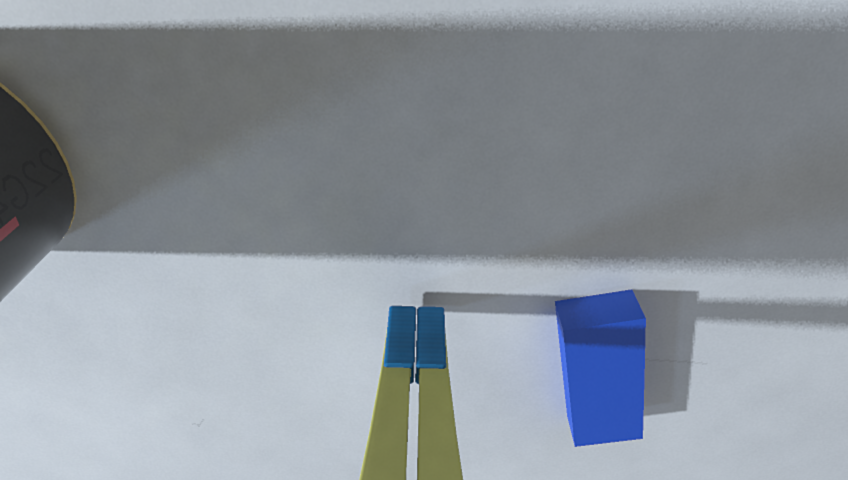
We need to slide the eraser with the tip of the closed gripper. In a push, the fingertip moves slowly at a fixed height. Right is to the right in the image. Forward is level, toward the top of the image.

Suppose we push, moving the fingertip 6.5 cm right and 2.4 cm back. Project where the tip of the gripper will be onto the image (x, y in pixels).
(644, 377)

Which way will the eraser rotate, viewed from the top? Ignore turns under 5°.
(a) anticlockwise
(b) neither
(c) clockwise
c
